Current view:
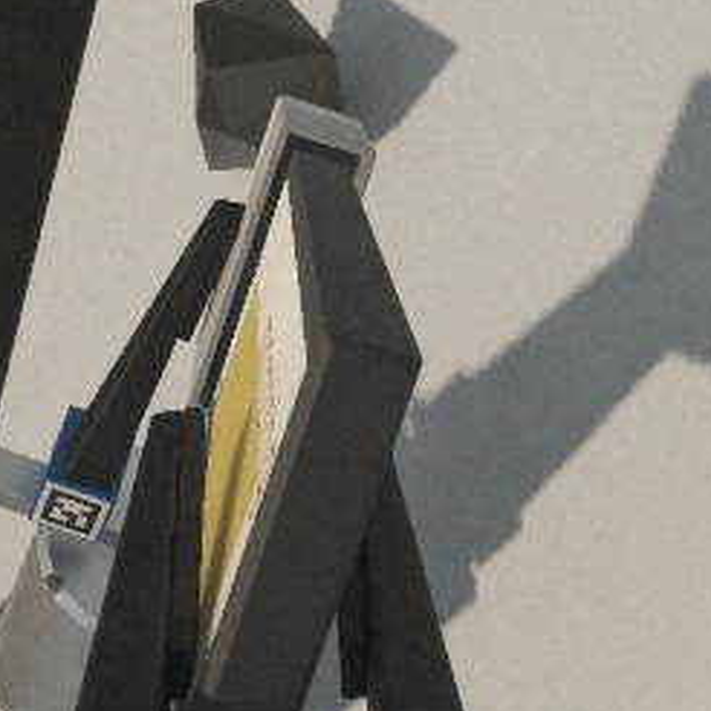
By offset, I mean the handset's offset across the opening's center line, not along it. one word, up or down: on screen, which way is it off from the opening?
up
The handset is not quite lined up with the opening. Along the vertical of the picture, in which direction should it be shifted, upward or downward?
Downward
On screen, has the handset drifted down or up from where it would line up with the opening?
Up
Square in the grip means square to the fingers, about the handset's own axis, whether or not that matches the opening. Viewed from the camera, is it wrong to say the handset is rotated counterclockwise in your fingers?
Yes
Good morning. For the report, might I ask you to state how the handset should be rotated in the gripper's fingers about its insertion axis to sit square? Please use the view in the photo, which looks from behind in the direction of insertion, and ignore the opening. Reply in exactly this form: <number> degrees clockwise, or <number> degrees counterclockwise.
18.7 degrees counterclockwise
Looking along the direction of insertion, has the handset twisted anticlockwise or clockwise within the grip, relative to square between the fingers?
clockwise
